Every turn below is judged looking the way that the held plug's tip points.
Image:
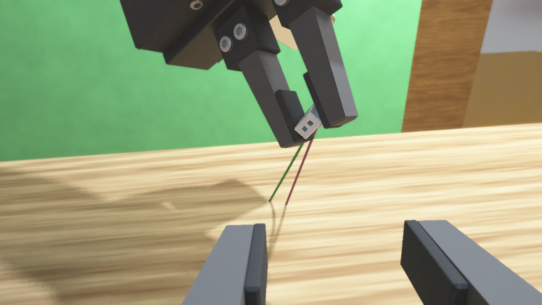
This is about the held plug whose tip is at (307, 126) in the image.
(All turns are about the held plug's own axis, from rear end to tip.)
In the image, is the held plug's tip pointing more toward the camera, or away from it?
Toward
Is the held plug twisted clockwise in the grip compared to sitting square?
Yes
